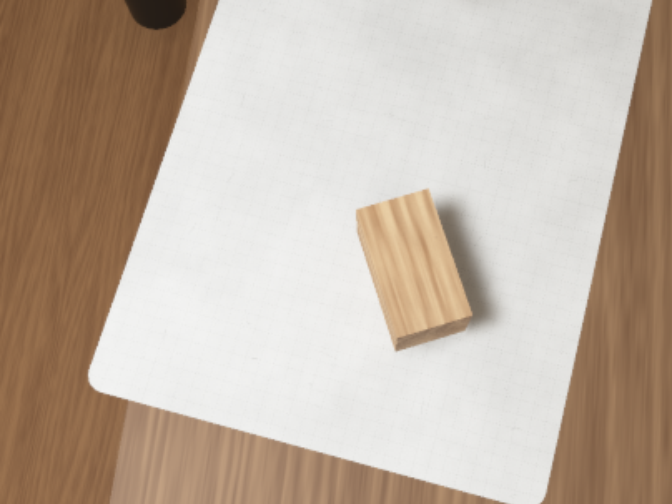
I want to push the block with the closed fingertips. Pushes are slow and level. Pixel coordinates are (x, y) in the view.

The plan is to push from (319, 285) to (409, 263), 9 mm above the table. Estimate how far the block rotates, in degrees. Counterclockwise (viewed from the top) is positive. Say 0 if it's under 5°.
-39
